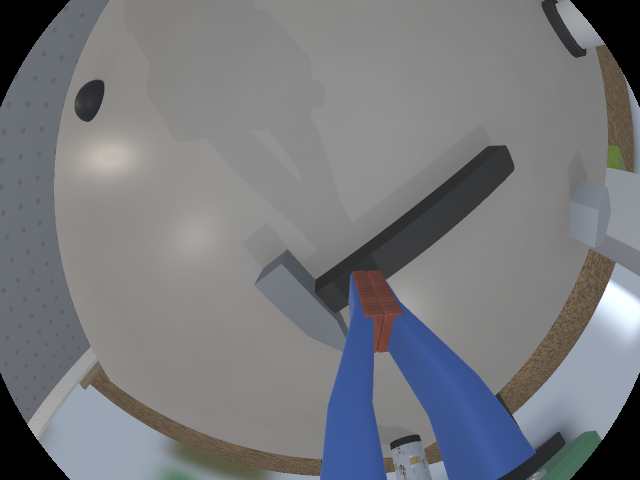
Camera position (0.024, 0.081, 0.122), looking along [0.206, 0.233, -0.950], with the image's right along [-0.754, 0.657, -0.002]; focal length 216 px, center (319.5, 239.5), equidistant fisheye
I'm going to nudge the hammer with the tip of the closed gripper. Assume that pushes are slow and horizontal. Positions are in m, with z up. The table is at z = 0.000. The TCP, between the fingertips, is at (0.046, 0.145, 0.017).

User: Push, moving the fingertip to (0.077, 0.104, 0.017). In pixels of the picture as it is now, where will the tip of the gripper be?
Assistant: (275, 271)

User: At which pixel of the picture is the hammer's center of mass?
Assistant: (320, 296)

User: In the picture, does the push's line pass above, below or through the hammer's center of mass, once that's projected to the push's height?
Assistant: Above it

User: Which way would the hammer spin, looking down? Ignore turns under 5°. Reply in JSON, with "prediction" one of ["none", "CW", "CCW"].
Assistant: {"prediction": "CCW"}
